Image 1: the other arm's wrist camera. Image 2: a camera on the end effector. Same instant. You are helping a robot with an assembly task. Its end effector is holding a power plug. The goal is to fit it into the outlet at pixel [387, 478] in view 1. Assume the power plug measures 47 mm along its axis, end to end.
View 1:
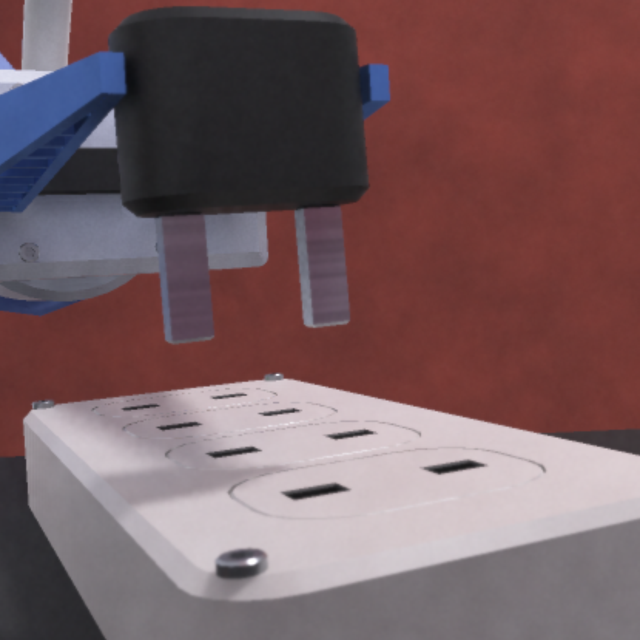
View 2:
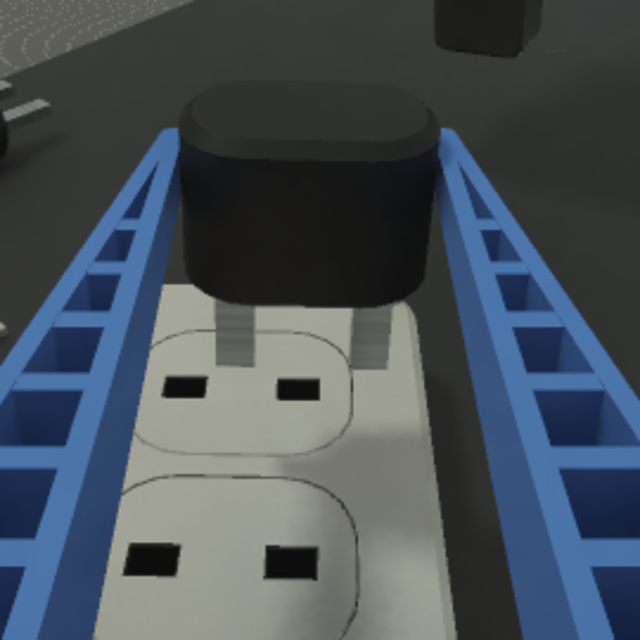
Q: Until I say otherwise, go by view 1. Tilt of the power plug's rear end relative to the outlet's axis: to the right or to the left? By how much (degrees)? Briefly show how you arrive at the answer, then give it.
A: Bottom at [261, 333]
30 mm back along its center line: [244, 137]
If it were straight, that would be at [247, 137]
The difference has a component of 3.3 px to the left
At about 6.62 px/mm, that's 3.3 / 6.62 = 0.5 mm
Its rear end leans asin(0.5 / 30) = 1° that way, so its bottom points to the right
Answer: left, 1°

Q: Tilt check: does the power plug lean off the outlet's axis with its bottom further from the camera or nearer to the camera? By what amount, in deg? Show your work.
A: If it were straight, the power plug would be seen about 87° from end-on
It's seen about 86° from end-on
Its rear end leans 87 - 86 = 1° nearer to the camera, so its bottom points further from the camera
Answer: further, 1°

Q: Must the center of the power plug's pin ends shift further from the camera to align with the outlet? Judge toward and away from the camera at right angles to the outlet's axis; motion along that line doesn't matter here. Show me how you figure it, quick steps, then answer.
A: View 1: bottom at [261, 333], outlet at [387, 478]
View 2: bottom at [301, 362], outlet at [241, 387]
Let g be the gap along the axis, d the offset away from view 1's camera, and s the offset to the right in view 1
s ≈ -17.1 mm
In view 1 it looks 23.1 mm out along the axis: 0.98 g + 0.21 d + 0.01 s = 23.1
In view 2 it looks 3.7 mm out along the axis: 0.73 g - 0.61 d + 0.31 s = 3.7
Solving: g = 21.4 mm, d = 10.9 mm
Answer: no
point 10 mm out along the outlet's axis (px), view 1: [382, 408]
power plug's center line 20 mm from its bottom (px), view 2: [304, 264]
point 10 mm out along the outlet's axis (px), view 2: [240, 348]
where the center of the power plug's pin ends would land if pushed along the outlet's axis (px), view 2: [300, 453]
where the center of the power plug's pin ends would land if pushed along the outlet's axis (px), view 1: [270, 473]

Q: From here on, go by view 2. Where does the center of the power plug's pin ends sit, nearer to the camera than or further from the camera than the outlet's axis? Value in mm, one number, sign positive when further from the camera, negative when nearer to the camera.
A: -17.2

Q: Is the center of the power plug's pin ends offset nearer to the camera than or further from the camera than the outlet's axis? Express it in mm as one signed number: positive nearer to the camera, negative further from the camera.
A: 17.2
